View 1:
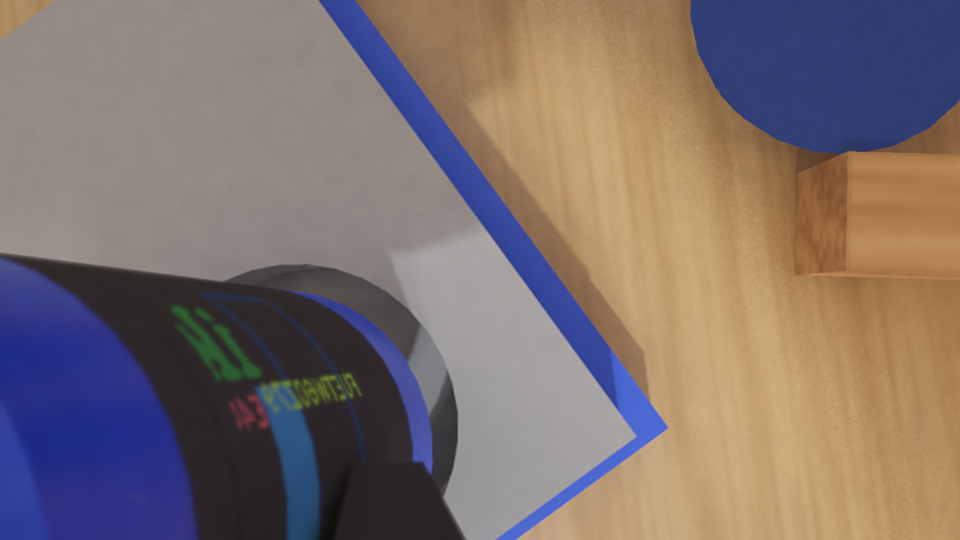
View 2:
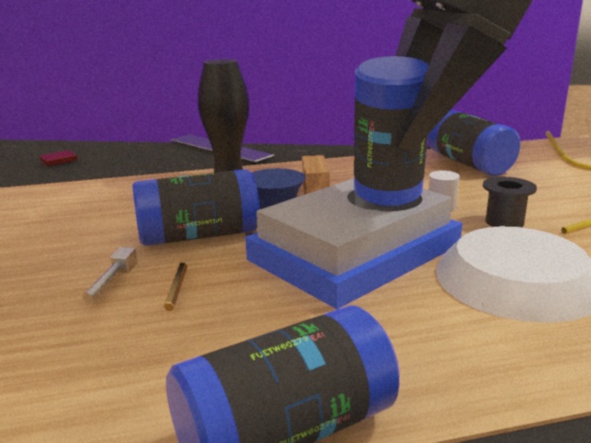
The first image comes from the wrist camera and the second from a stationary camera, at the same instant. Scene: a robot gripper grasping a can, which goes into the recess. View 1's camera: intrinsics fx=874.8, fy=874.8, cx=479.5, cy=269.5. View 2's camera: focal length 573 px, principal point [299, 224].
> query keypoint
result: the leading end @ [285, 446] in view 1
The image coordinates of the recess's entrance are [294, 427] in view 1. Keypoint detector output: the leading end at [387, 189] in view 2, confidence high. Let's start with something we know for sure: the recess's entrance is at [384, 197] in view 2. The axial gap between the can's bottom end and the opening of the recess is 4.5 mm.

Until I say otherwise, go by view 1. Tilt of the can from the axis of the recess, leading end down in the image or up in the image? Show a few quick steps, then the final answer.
Leading end at [285, 446]
30 mm back along its center line: [153, 486]
If it were straight, that would be at [207, 500]
The difference has a component of 12.9 px up in the image
At about 10.88 px/mm, that's 12.9 / 10.88 = 1.2 mm
Its back end leans asin(1.2 / 30) = 2° that way, so its leading end points down in the image
Answer: Down
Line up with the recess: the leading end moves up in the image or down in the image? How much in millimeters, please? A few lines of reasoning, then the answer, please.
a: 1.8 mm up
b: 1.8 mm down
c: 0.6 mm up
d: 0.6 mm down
Leading end at [285, 446], recess at [294, 427]
Gap along the axis ≈ 4.5 mm
Pushed straight in, it lands at [294, 441]
Its miss has a component of 13.7 px down in the image
Scale that way ≈ 7.63 px/mm
Offset = 13.7 / 7.63 = 1.8 mm
Answer: a
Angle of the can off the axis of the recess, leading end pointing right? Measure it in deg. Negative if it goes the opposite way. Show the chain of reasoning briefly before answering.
Leading end at [285, 446]
30 mm back along its center line: [153, 486]
If it were straight, that would be at [207, 500]
The difference has a component of 55.7 px left
At about 10.71 px/mm, that's 55.7 / 10.71 = 5.2 mm
Its back end leans asin(5.2 / 30) = 10° that way, so its leading end points right
Answer: +10
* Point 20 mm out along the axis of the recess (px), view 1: [252, 453]
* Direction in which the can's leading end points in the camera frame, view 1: [0.19, 0.08, 0.98]
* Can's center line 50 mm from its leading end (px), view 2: [392, 108]
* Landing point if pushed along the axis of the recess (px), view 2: [387, 197]
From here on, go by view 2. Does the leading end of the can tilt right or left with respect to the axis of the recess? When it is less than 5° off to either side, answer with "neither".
neither
